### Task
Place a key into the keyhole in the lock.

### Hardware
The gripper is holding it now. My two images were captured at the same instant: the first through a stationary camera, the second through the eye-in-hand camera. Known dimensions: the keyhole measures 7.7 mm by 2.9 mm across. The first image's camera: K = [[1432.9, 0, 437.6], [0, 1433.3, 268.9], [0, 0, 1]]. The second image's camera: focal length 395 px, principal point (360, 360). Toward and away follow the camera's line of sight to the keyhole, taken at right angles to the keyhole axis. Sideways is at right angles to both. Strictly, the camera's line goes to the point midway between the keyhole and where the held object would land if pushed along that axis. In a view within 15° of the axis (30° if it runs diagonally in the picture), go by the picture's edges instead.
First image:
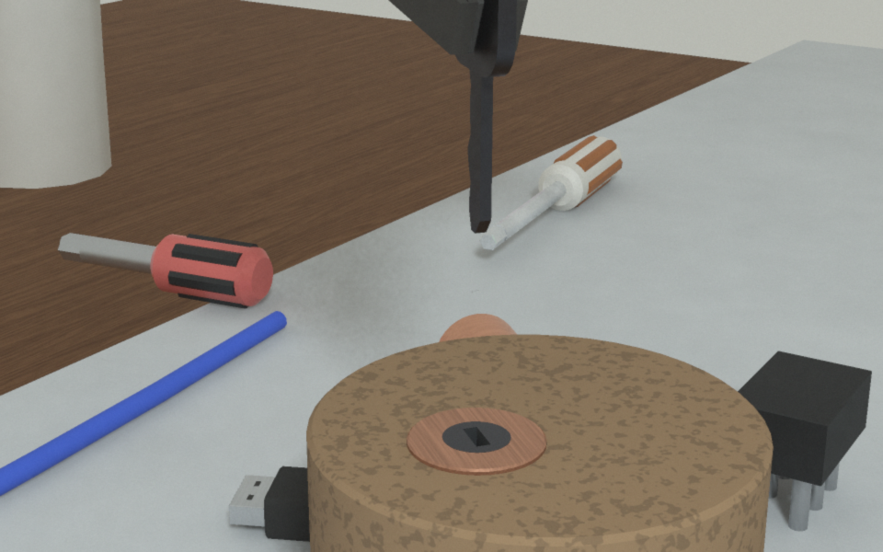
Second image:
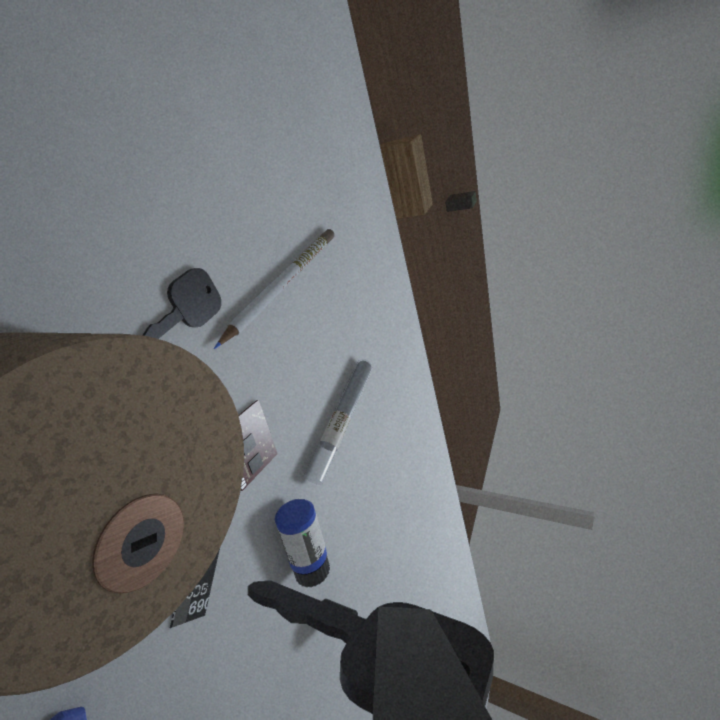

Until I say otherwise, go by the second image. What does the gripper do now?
It's lined up and straight, so guide it straight in.
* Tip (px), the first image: (478, 231)
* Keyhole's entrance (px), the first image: (476, 436)
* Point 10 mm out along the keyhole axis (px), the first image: (477, 388)
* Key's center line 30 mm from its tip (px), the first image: (480, 63)
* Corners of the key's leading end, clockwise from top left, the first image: (471, 230), (482, 228), (486, 232), (475, 233)
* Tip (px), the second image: (250, 588)
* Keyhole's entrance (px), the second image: (144, 542)
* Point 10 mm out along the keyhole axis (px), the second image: (166, 552)
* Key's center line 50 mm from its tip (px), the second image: (465, 680)
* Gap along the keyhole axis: 40.6 mm
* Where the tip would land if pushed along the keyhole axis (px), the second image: (144, 542)
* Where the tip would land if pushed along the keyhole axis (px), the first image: (476, 436)
